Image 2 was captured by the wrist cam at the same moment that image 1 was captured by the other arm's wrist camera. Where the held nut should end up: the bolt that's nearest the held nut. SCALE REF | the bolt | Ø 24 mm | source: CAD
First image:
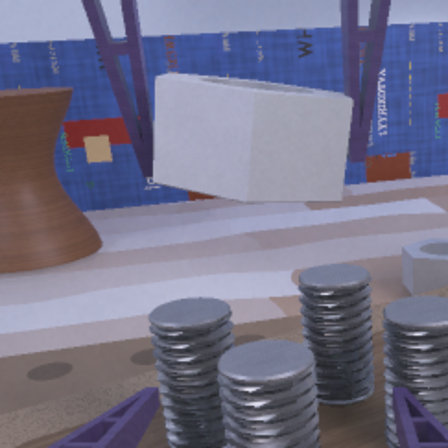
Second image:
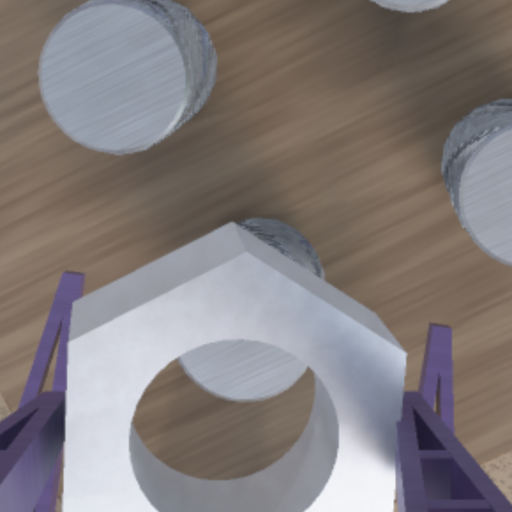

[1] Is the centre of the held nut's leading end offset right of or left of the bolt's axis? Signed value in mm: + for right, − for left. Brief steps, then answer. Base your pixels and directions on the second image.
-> Leading end at [221, 391], bolt at [243, 332]
Gap along the axis ≈ 40.7 mm
Pushed straight on, it lands at [245, 319]
Its miss has a component of 1.7 px right
Scale that way ≈ 6.38 px/mm
Offset = 1.7 / 6.38 = 0.3 mm
So: 0.3
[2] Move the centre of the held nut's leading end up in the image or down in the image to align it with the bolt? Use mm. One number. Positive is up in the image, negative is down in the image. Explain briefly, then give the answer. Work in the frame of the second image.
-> Leading end at [221, 391], bolt at [243, 332]
Gap along the axis ≈ 40.7 mm
Pushed straight on, it lands at [245, 319]
Its miss has a component of 13.2 px up in the image
Scale that way ≈ 6.21 px/mm
Offset = 13.2 / 6.21 = 2.1 mm
So: -2.1
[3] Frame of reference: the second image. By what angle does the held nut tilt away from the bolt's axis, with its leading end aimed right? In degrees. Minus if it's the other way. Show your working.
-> Leading end at [221, 391]
20 mm back along its center line: [235, 440]
If it were straight, that would be at [206, 439]
The difference has a component of 28.4 px right
At about 8.68 px/mm, that's 28.4 / 8.68 = 3.3 mm
Its tail end leans asin(3.3 / 20) = 9° that way, so its leading end points left
So: -9
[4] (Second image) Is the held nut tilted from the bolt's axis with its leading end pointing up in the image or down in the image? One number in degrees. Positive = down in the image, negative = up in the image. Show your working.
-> Leading end at [221, 391]
20 mm back along its center line: [235, 440]
If it were straight, that would be at [206, 439]
The difference has a component of 1.6 px down in the image
At about 8.3 px/mm, that's 1.6 / 8.3 = 0.2 mm
Its tail end leans asin(0.2 / 20) = 1° that way, so its leading end points up in the image
So: -1
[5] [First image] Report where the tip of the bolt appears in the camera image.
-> [265, 357]
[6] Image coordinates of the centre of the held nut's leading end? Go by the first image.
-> [250, 183]
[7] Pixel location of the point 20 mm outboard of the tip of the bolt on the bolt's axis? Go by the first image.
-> [258, 276]
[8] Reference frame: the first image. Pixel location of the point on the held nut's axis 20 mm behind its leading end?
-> [257, 87]
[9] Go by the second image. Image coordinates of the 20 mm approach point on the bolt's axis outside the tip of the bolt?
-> [233, 365]
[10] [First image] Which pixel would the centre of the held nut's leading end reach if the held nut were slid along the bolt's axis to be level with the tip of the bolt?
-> [266, 353]
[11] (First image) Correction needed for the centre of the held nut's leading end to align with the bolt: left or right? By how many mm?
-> Left, 0.2 mm
